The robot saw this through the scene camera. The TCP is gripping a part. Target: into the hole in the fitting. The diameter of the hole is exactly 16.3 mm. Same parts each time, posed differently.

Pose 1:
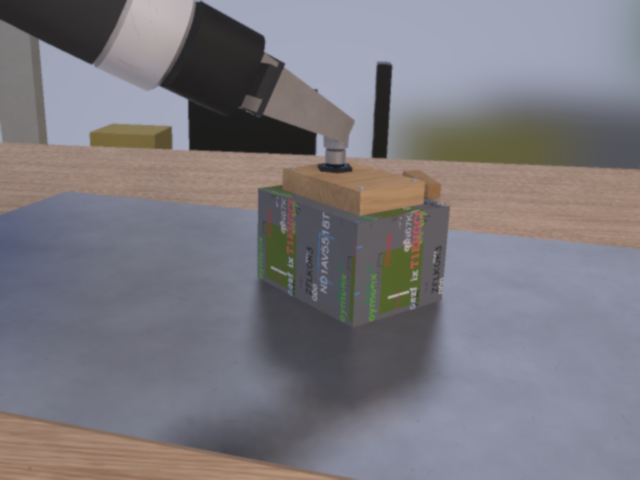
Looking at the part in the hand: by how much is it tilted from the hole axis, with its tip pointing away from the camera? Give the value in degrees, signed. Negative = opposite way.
0.0

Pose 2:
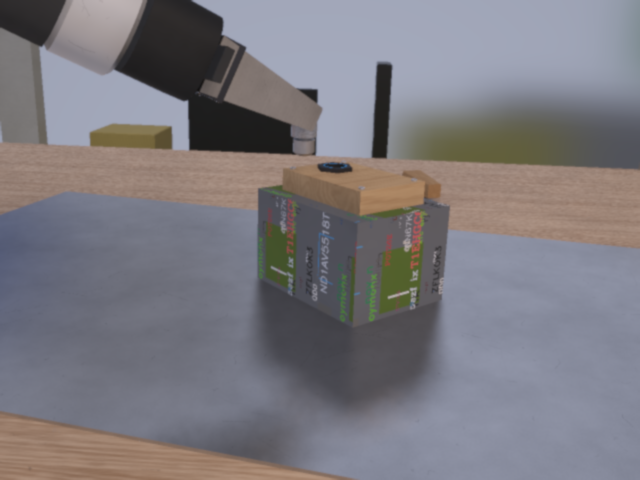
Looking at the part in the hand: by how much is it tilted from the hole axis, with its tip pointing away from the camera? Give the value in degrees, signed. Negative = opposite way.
4.1

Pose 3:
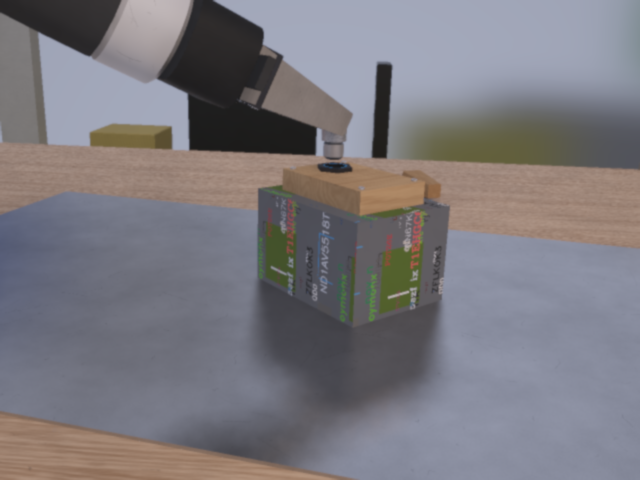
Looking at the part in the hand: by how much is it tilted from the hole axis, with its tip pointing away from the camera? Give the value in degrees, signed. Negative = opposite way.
0.0

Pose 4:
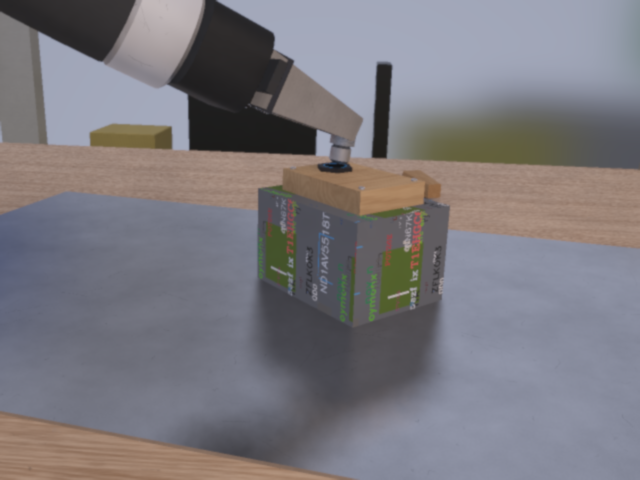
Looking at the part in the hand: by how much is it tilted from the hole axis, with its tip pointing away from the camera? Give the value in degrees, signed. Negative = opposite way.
-4.2

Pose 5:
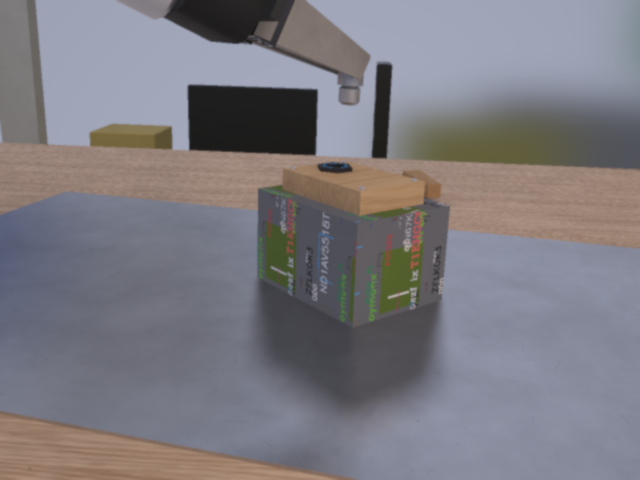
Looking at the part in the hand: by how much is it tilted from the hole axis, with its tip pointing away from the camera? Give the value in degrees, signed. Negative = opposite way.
-0.1

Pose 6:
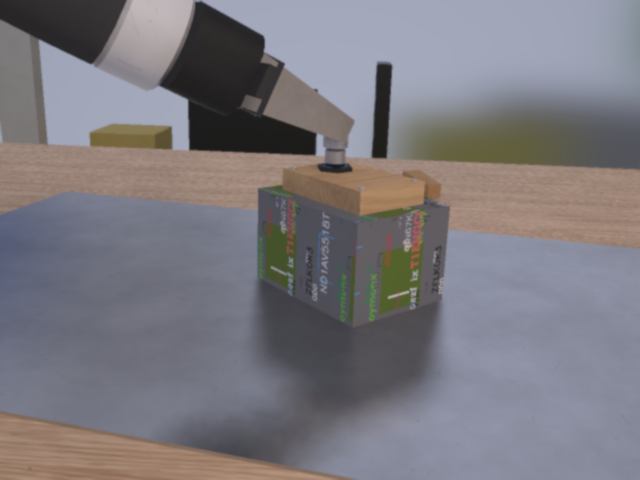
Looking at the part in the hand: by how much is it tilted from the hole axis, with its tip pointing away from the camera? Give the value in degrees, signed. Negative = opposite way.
0.0

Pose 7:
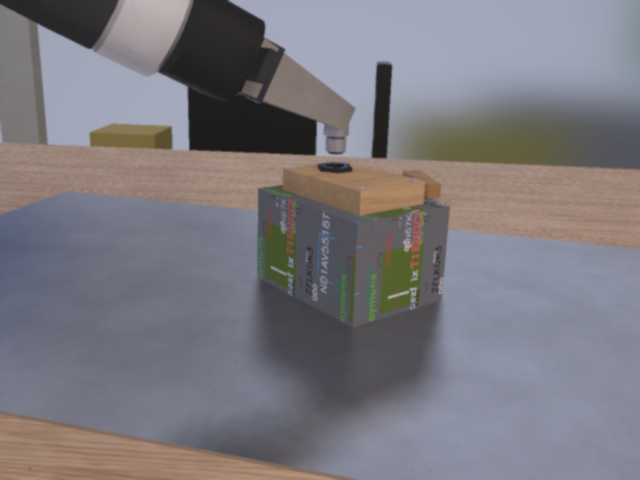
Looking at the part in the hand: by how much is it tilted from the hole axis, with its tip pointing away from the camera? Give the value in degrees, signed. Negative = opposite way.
0.0
